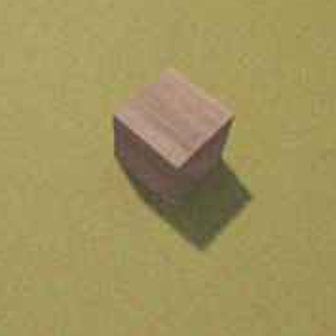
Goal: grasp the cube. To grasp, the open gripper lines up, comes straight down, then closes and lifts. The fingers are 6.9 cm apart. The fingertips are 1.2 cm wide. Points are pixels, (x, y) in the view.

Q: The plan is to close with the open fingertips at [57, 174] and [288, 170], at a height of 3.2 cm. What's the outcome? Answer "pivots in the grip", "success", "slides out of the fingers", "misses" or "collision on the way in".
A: misses
